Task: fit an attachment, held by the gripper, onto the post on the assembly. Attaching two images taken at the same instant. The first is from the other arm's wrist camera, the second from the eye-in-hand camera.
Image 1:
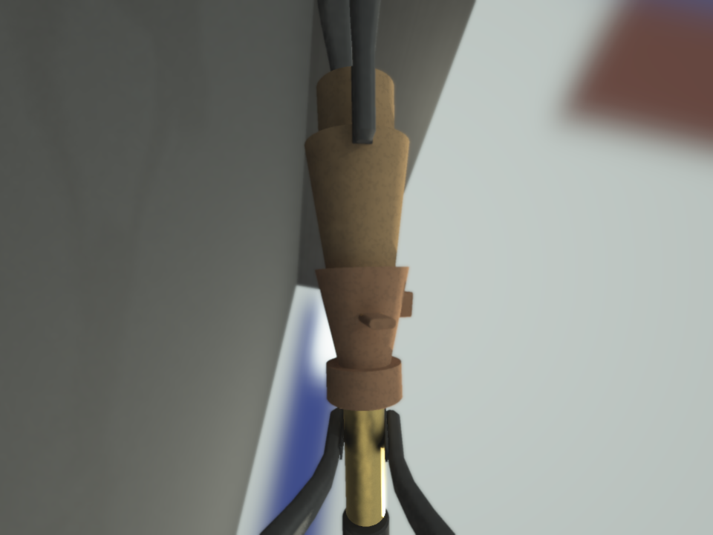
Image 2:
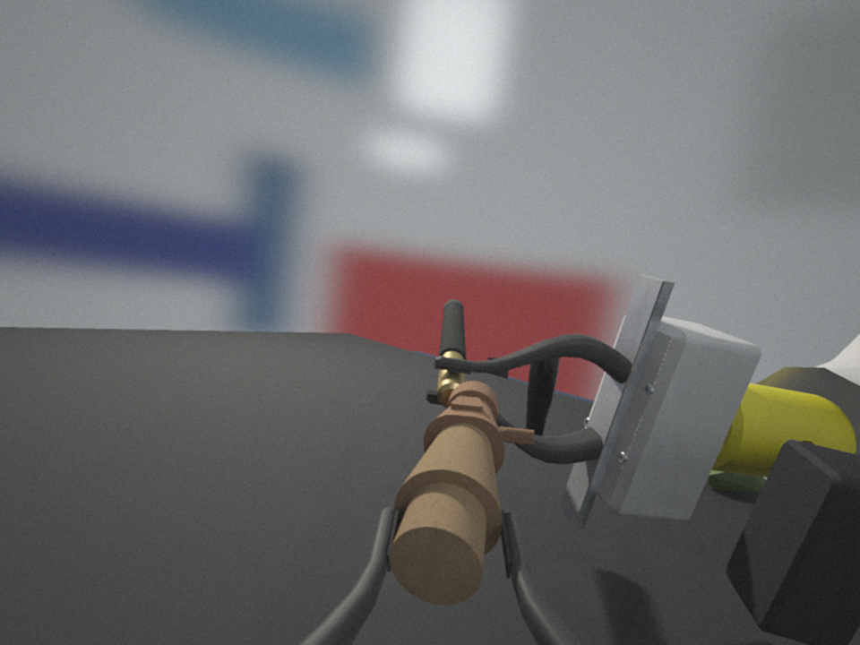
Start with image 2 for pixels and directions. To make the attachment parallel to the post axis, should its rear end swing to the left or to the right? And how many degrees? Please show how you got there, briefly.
Leading end at (474, 403)
50 mm back along its center line: (456, 478)
If it were straight, that would be at (480, 482)
The difference has a component of 24.7 px to the left
At about 3.44 px/mm, that's 24.7 / 3.44 = 7.2 mm
Its rear end leans asin(7.2 / 50) = 8° that way, so its leading end points to the right
Answer: 8 deg right
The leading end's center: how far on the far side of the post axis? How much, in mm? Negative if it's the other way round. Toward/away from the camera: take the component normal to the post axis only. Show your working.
Image 2: leading end at (474, 403), post at (451, 397)
Image 1: leading end at (364, 396), post at (363, 386)
Let g be the gap along the axis, d the offset away from image 2's camera, and s the offset to the right in image 2
s ≈ 9.1 mm
In image 2 it looks 2.0 mm out along the axis: 0.44 g + 0.9 d - 0.05 s = 2.0
In image 1 it looks -2.6 mm out along the axis: 0.9 g - 0.1 d - 0.42 s = -2.6
Solving: g = 1.6 mm, d = 2.0 mm
Answer: +2.0
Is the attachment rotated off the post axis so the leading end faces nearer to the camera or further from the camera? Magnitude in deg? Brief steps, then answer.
Leading end at (474, 403)
50 mm back along its center line: (456, 478)
If it were straight, that would be at (480, 482)
The difference has a component of 3.0 px nearer to the camera
At about 2.95 px/mm, that's 3.0 / 2.95 = 1.0 mm
Its rear end leans asin(1.0 / 50) = 1° that way, so its leading end points further from the camera
Answer: 1 deg further
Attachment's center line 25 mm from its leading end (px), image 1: (361, 301)
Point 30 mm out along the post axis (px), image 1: (361, 283)
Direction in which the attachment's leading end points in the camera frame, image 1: [0.03, 1.00, -0.03]
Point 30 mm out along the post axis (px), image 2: (450, 437)
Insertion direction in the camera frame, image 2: [0.06, -0.27, 0.96]
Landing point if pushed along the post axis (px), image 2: (473, 401)
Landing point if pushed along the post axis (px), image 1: (364, 402)
